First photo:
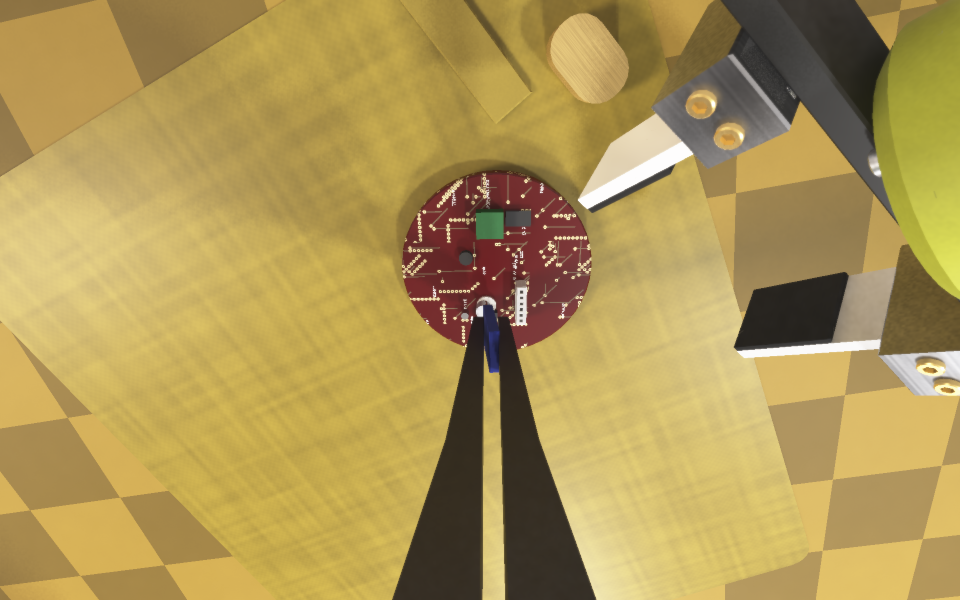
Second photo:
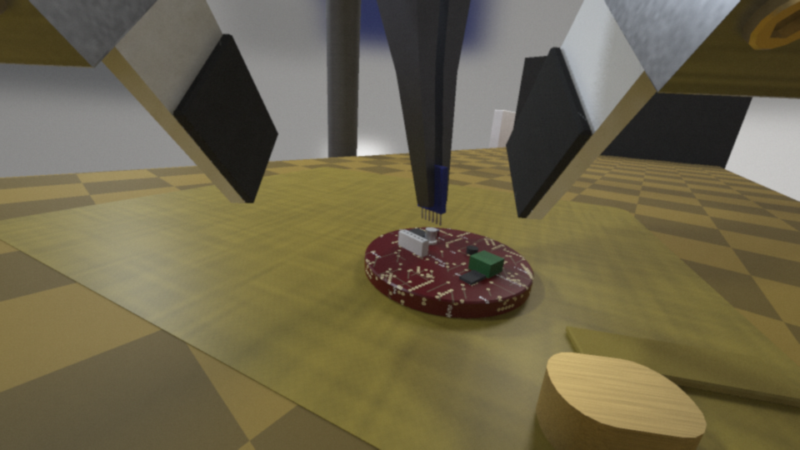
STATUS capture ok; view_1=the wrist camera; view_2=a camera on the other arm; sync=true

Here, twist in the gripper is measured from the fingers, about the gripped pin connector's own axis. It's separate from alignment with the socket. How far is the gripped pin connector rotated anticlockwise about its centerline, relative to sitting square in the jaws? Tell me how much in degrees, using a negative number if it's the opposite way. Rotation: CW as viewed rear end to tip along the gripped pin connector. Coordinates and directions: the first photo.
0.0
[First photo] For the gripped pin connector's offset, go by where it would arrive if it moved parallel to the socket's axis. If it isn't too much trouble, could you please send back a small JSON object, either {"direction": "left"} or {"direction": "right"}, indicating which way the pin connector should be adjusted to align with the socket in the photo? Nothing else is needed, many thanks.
{"direction": "right"}
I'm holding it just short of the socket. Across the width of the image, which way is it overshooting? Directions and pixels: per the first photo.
To the left.
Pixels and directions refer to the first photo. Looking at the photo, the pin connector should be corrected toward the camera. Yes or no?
Yes
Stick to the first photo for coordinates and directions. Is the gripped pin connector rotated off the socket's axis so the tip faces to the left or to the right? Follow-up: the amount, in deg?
5.9° left
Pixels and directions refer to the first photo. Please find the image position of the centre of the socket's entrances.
(521, 306)
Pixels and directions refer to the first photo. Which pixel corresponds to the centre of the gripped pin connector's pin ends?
(486, 316)
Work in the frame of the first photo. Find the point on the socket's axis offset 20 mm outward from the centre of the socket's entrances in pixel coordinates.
(524, 329)
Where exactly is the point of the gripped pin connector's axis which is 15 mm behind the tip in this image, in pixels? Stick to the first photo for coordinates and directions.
(490, 334)
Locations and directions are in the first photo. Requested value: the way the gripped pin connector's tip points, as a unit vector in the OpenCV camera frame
[-0.09, -0.41, 0.91]
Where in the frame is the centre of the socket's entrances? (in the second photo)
(413, 235)
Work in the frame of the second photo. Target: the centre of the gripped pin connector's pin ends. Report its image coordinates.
(431, 221)
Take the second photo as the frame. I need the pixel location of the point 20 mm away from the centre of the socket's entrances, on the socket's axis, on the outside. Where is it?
(416, 194)
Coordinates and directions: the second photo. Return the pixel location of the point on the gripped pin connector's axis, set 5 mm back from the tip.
(431, 212)
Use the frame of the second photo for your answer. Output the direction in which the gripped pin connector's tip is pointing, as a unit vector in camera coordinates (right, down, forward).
[0.02, 0.93, 0.36]
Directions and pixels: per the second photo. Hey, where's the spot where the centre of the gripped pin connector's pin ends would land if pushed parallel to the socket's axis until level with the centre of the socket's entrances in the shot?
(430, 228)
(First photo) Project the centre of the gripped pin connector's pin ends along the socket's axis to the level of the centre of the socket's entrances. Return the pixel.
(486, 312)
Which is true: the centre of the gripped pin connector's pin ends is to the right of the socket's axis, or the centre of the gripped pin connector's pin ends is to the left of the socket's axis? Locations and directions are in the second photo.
Right
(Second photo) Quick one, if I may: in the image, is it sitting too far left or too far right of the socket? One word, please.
right
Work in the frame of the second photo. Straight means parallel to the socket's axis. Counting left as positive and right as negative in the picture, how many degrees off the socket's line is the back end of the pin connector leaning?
4.0°
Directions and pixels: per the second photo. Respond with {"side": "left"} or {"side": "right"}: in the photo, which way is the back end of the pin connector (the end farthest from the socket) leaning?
{"side": "left"}
